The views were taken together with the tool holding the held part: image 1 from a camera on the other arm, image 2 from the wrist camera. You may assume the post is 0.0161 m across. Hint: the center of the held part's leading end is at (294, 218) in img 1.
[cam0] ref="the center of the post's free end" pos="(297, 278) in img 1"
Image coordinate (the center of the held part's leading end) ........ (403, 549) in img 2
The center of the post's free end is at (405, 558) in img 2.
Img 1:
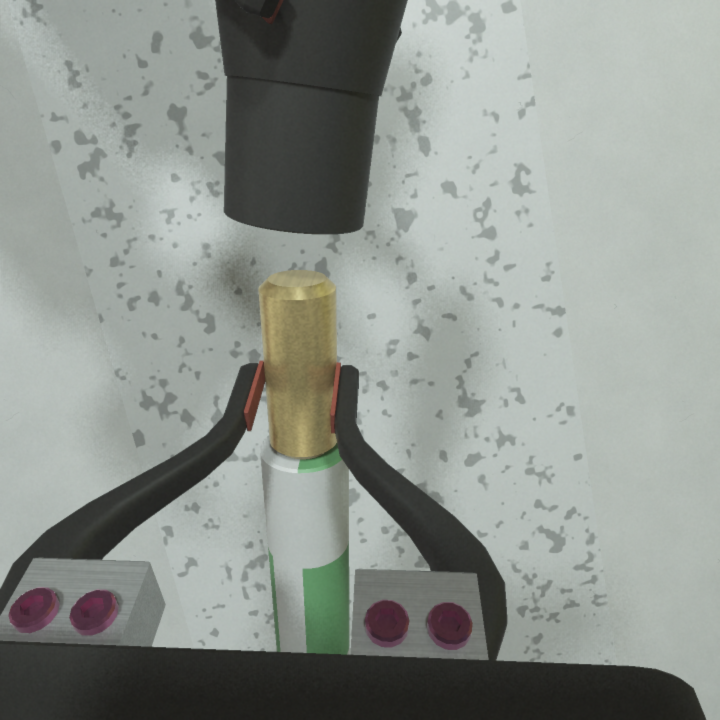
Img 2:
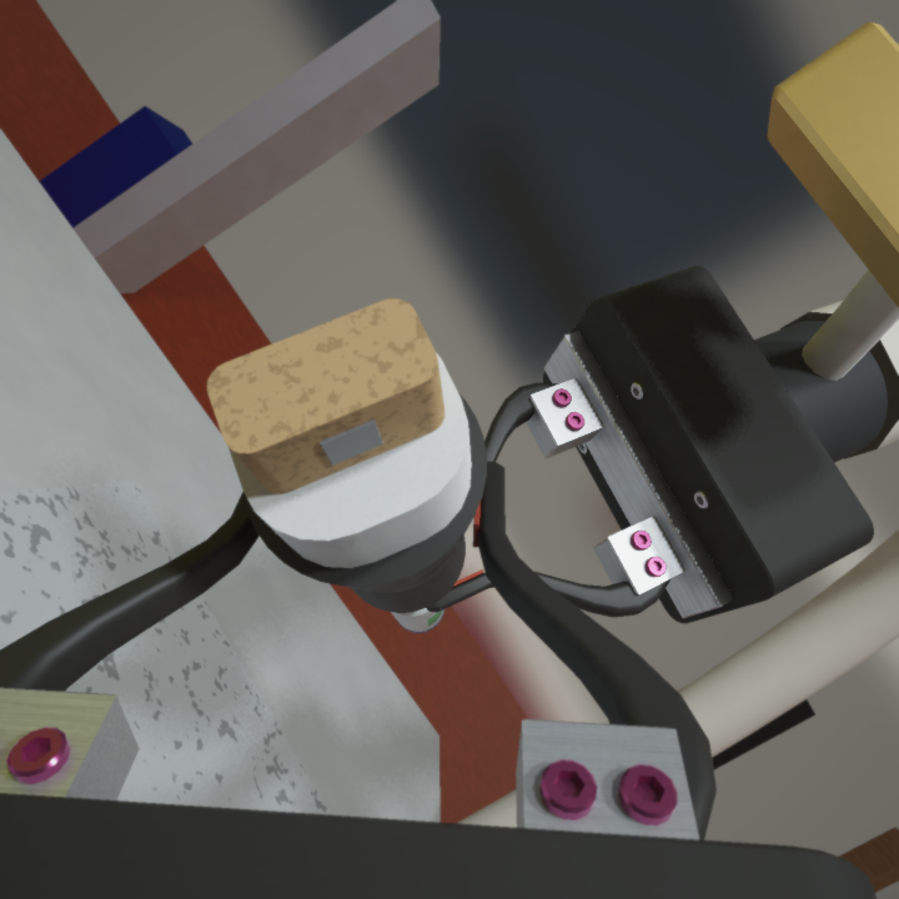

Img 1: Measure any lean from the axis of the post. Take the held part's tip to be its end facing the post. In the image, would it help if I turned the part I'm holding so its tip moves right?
Yes
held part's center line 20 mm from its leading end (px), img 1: (302, 108)
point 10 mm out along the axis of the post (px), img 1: (294, 229)
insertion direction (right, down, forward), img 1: [0.00, 0.91, 0.42]
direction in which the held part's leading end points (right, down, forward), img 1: [-0.12, 0.91, 0.40]
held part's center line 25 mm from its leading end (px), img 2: (387, 515)
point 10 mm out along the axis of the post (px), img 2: (403, 551)
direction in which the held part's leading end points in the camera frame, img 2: [0.05, 0.38, 0.92]
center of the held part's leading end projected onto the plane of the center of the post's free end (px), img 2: (405, 557)
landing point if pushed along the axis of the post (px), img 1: (297, 278)
